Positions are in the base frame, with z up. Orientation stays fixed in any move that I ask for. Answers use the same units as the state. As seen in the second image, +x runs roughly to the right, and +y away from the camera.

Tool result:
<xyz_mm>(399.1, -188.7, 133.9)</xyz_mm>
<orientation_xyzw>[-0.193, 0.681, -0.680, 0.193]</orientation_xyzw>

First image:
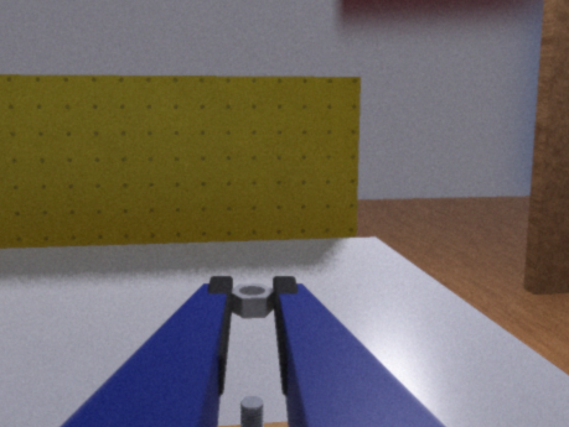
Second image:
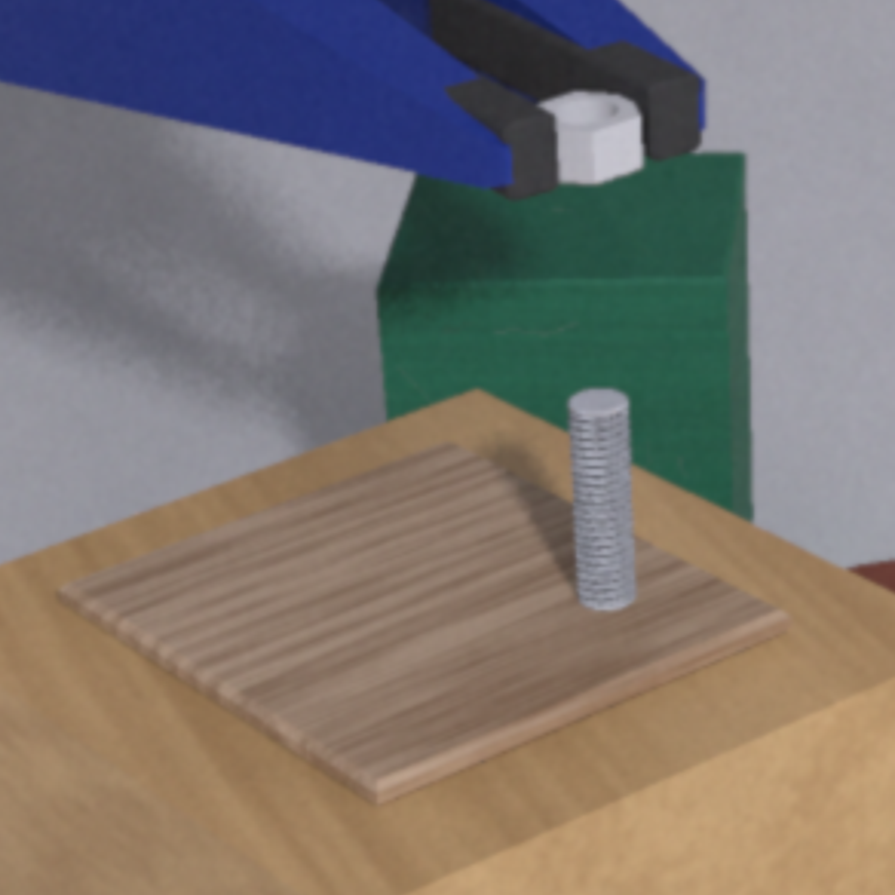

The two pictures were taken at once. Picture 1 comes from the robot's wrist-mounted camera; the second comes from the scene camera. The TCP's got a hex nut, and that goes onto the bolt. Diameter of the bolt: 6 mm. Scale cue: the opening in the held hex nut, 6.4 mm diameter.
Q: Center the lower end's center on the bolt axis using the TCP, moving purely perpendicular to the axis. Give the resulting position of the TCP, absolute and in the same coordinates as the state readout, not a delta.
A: (399.1, -188.7, 133.9)

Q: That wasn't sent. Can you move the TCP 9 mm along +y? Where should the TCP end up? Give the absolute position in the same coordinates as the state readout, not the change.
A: (399.1, -179.7, 133.9)

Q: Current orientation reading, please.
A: [-0.193, 0.681, -0.680, 0.193]
